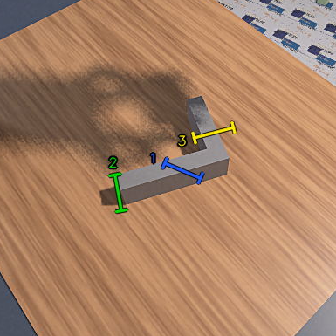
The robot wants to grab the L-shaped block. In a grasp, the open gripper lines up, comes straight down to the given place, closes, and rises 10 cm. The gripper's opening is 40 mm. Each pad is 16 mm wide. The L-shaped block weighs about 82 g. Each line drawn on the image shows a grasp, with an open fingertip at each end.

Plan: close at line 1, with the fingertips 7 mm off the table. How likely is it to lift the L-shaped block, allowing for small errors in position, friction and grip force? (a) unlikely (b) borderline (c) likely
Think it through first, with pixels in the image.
Open fingertips: (164, 163) and (200, 178)
Way in: a finger hits the L-shaped block at (205, 159).
Answer: a
